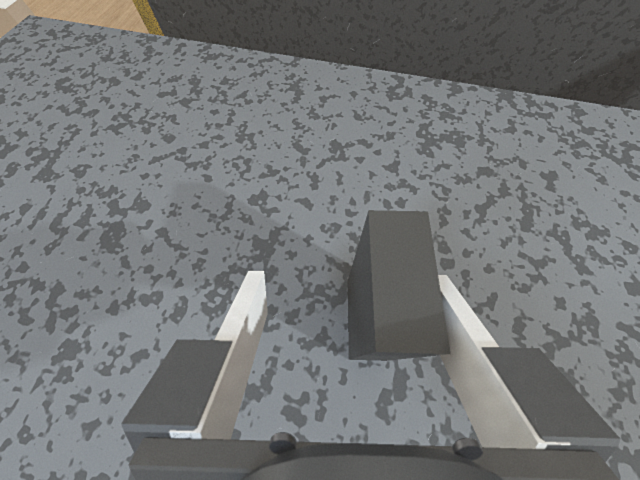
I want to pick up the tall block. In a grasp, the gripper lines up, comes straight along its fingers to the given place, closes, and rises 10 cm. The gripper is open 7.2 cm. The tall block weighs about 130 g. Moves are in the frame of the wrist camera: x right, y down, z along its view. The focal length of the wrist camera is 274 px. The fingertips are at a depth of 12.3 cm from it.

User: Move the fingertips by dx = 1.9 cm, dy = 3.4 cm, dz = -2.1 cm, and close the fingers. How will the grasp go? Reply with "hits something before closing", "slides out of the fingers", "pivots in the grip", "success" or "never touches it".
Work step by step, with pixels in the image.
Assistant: Open fingertips: [306, 393] and [499, 398]
Their height above the table: 8.4 cm
Way in: clear.
Between the pads: nothing. They close 0.9 cm short of it.
Answer: never touches it

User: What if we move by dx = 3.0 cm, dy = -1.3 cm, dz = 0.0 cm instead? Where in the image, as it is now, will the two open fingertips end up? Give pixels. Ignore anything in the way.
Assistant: [331, 264] and [491, 267]

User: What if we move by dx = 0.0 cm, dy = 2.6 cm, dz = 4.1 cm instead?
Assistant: [279, 323] and [399, 326]

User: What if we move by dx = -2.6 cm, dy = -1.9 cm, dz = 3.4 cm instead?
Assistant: [233, 249] and [358, 251]

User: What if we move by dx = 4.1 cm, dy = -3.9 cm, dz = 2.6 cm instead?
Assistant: [349, 212] and [482, 214]
